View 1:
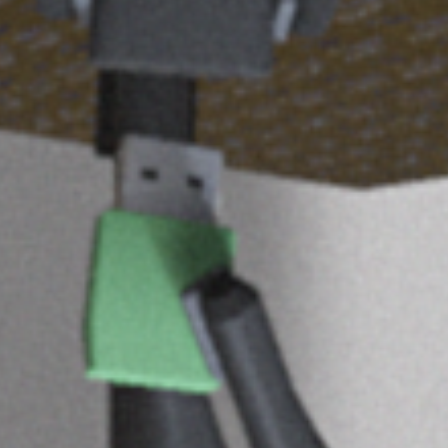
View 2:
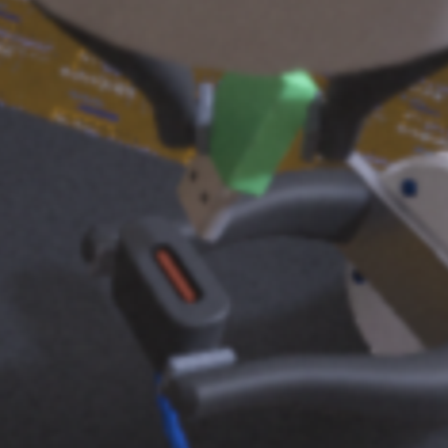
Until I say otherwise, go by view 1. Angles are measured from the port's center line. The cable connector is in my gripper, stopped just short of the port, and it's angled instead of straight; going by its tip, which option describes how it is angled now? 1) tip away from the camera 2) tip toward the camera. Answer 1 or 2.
1

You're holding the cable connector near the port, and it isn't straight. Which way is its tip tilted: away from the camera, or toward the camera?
away

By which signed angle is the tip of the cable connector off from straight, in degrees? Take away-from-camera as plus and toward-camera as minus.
+20°

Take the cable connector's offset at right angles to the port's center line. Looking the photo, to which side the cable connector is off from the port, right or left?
Left

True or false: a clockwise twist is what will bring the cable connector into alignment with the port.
False

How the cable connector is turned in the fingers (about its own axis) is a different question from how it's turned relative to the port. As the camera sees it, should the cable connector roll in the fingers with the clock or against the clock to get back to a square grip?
with the clock

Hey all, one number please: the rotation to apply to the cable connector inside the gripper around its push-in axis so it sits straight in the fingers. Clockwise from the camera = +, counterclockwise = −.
24°

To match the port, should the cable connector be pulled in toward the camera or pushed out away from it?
Pushed out

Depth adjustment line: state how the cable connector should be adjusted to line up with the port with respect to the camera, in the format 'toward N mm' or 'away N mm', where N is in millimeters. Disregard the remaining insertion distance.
away 3 mm

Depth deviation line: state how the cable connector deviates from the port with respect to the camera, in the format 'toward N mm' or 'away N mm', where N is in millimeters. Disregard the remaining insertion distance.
toward 3 mm
